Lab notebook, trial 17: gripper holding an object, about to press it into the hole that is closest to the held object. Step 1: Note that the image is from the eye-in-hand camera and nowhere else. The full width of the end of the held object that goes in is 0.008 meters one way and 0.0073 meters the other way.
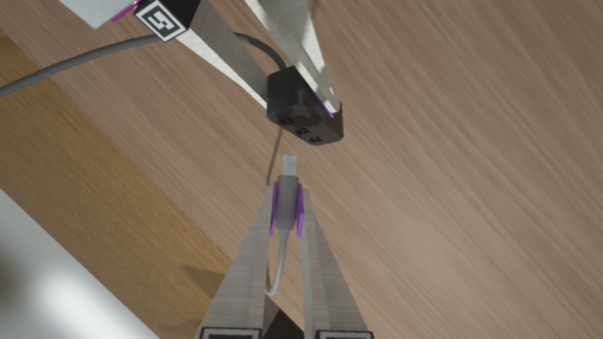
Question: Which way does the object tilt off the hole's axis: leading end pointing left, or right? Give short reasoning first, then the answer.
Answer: Leading end at (289, 155)
30 mm back along its center line: (285, 208)
If it were straight, that would be at (290, 208)
The difference has a component of 4.4 px left
At about 1.82 px/mm, that's 4.4 / 1.82 = 2.4 mm
Its tail end leans asin(2.4 / 30) = 5° that way, so its leading end points right
Answer: Right
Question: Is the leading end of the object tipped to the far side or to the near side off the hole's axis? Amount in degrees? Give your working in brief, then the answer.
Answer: If it were straight, the object would be seen about 72° from end-on
It's seen about 82° from end-on
Its tail end leans 82 - 72 = 10° to the far side, so its leading end points to the near side
Answer: Near side, 10°
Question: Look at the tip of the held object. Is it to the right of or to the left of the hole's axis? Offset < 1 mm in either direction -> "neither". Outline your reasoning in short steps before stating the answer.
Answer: Leading end at (289, 155), hole at (286, 121)
Gap along the axis ≈ 21.6 mm
Pushed straight in, it lands at (289, 120)
Its miss has a component of 2.9 px right
Scale that way ≈ 1.7 px/mm
Offset = 2.9 / 1.7 = 1.7 mm
Answer: Right
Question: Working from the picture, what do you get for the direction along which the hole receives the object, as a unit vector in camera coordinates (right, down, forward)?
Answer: [-0.02, -0.97, 0.26]
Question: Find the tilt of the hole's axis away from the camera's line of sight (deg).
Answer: 66°
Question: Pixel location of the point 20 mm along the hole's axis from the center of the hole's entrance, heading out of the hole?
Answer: (286, 153)
